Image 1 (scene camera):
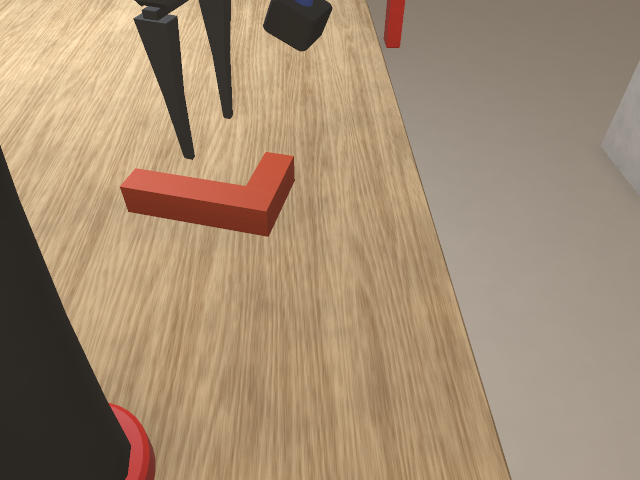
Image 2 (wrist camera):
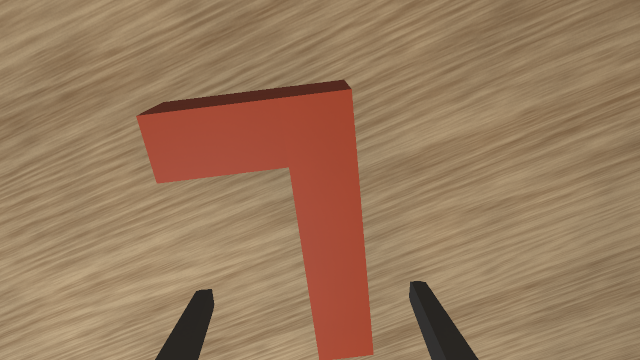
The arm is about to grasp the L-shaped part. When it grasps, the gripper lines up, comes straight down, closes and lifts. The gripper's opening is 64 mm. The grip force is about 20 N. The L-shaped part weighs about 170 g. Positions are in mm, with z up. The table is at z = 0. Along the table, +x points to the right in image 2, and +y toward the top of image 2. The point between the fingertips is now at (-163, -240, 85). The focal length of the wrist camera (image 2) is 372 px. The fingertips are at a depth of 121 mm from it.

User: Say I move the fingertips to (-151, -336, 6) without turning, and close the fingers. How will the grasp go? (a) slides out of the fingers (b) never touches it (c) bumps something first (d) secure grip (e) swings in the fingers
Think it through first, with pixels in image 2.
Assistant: Open fingertips: (279, 337) and (382, 333)
Their height above the table: 6 mm
Way in: clear.
Between the pads: nothing. They close 3 mm to the side of it.
Answer: b

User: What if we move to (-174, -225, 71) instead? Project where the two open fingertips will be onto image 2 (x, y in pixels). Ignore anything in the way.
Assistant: (185, 234) and (371, 228)

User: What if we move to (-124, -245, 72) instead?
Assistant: (333, 282) and (506, 275)

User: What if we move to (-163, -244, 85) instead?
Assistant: (214, 306) and (408, 298)

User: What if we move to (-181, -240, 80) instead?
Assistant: (161, 290) and (354, 282)

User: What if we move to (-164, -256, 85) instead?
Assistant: (216, 334) and (403, 326)

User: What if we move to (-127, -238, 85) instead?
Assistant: (325, 287) and (519, 280)

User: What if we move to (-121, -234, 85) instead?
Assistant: (345, 276) and (540, 269)
